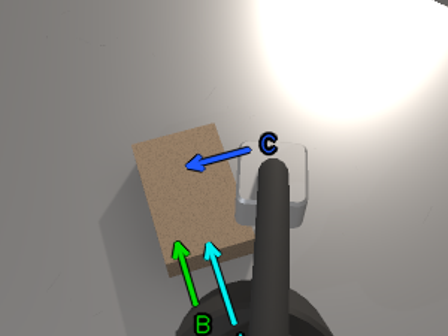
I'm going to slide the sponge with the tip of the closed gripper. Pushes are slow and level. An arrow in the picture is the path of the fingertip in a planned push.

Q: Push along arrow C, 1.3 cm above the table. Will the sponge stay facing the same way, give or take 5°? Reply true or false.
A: false

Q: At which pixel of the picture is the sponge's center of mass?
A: (192, 198)

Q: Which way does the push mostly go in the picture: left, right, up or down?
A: left

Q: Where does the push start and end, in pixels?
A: From (248, 149) to (189, 165)
